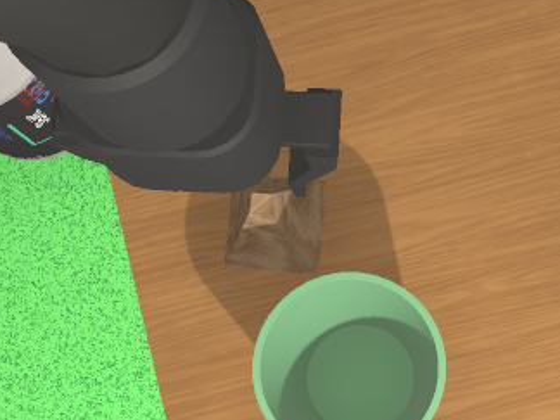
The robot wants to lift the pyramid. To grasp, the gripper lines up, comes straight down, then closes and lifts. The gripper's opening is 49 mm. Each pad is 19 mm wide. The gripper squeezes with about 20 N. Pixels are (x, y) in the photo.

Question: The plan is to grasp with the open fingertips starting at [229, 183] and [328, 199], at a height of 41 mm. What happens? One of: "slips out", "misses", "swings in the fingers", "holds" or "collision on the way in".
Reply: holds
